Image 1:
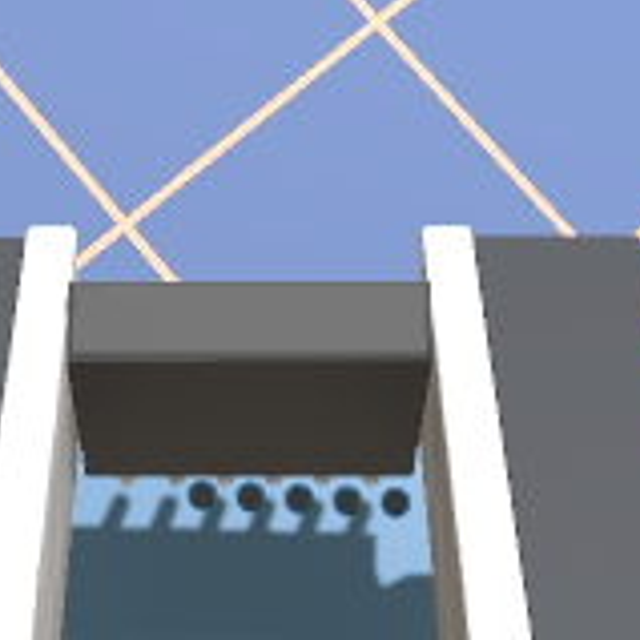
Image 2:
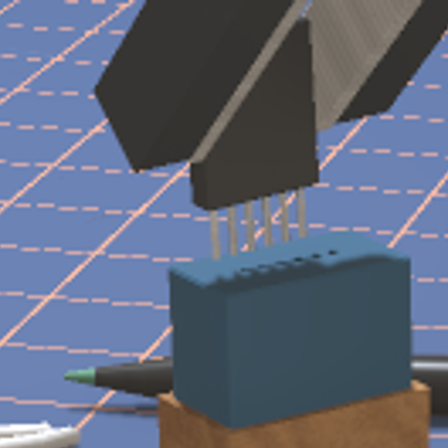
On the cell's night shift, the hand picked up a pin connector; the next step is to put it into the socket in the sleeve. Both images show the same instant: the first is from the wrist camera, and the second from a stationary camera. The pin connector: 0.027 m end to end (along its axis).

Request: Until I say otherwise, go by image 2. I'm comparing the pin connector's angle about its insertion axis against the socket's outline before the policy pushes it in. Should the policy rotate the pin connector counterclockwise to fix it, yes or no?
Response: No.

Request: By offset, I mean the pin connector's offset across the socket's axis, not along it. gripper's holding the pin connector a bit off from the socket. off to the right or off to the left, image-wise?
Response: to the left

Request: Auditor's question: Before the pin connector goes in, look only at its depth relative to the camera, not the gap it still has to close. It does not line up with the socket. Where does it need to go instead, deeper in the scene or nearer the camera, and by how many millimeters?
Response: Deeper in the scene, 2 mm

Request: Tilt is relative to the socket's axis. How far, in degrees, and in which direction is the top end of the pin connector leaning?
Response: 2° to the left

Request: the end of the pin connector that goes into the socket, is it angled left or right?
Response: right

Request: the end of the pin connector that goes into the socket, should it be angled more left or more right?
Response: left
